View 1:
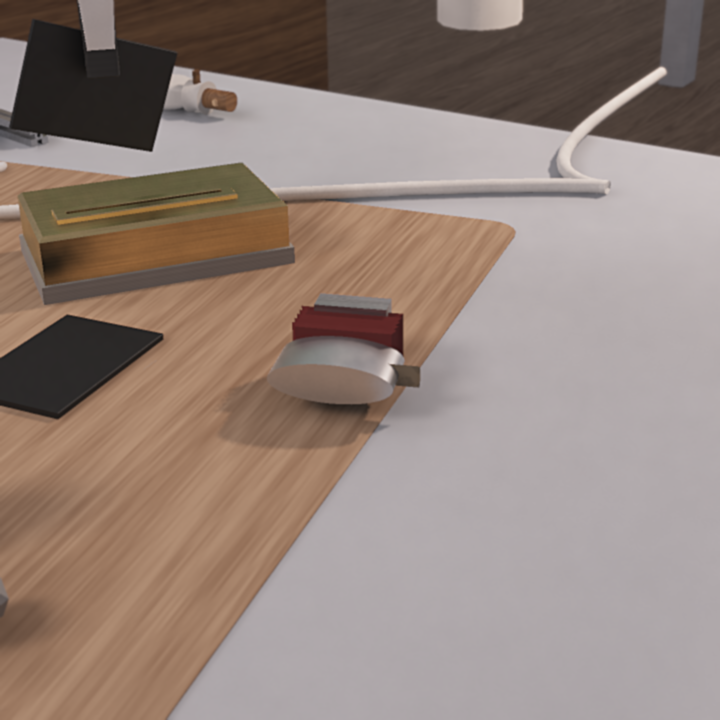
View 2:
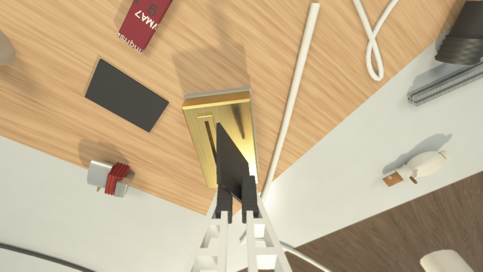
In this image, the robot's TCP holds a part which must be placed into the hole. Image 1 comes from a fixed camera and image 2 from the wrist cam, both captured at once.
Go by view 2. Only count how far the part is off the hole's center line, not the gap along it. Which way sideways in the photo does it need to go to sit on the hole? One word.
left

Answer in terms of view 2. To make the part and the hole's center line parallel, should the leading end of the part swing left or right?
right

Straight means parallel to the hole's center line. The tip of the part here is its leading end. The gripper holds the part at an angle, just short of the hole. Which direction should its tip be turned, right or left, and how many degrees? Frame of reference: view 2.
Right, 6 degrees

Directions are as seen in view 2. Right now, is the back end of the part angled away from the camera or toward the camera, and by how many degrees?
Away from the camera, 19 degrees

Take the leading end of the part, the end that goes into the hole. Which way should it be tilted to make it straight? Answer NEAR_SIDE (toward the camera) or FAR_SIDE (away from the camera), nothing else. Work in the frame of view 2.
FAR_SIDE

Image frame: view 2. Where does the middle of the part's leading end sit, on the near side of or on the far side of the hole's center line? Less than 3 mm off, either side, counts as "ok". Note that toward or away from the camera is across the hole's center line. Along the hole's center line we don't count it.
near side

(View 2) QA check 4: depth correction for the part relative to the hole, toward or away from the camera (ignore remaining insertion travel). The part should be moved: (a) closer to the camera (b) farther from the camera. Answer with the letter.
b

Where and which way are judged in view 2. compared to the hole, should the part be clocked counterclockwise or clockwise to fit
clockwise

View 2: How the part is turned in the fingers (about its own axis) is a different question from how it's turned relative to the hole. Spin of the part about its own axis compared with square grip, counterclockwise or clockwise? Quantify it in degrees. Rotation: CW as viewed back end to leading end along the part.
21 degrees counterclockwise
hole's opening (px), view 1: [145, 201]
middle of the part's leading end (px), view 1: [83, 140]
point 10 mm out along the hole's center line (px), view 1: [143, 175]
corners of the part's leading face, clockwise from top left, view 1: [9, 127], [149, 150], [151, 152], [11, 129]
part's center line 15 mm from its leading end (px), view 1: [92, 102]
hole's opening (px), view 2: [213, 150]
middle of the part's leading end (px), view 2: [234, 145]
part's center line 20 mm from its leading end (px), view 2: [236, 170]
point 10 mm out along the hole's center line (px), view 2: [212, 157]
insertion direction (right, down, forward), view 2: [-0.02, -0.56, 0.83]
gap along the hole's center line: 20 mm
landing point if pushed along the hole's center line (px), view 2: [235, 131]
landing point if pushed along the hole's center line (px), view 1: [89, 190]
